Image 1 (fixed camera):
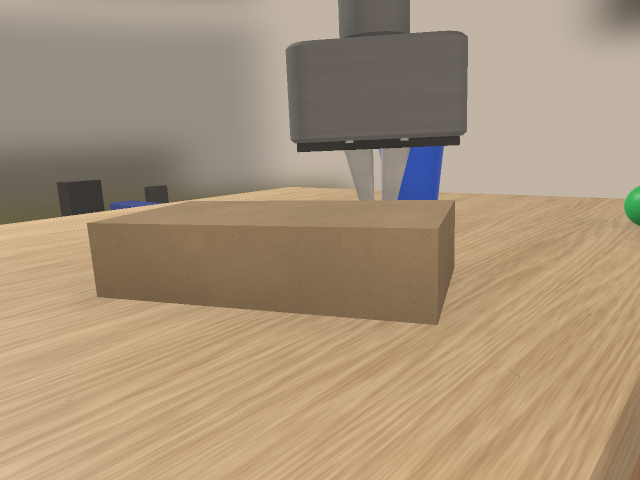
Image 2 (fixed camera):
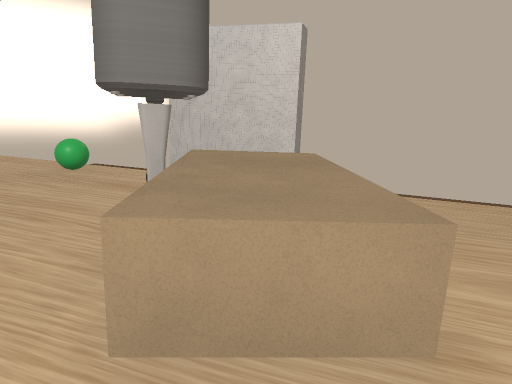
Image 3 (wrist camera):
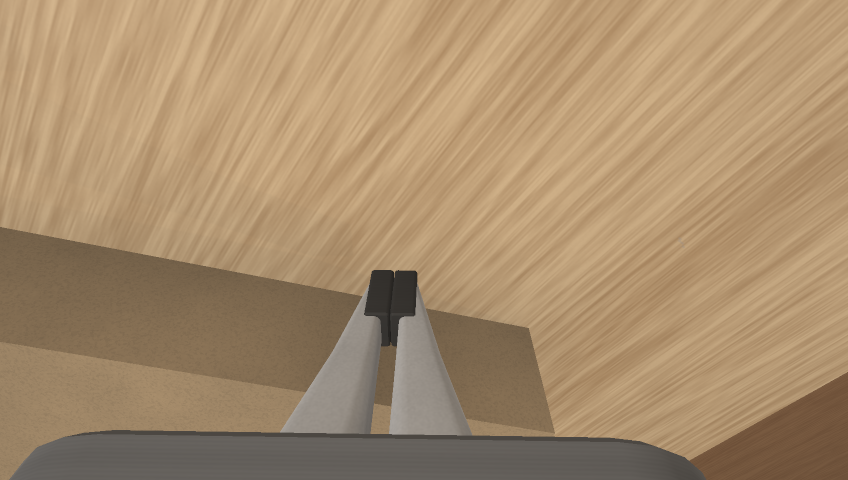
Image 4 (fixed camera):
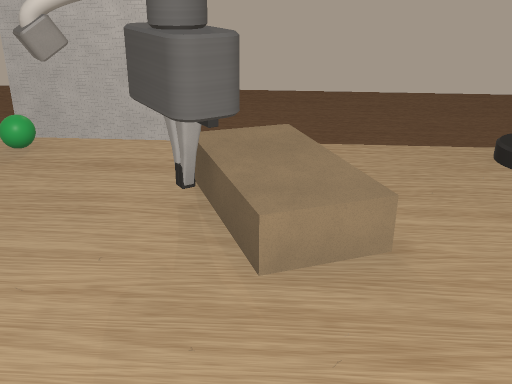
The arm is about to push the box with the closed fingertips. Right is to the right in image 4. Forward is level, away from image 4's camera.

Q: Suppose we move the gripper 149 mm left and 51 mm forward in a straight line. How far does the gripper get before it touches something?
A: All the way
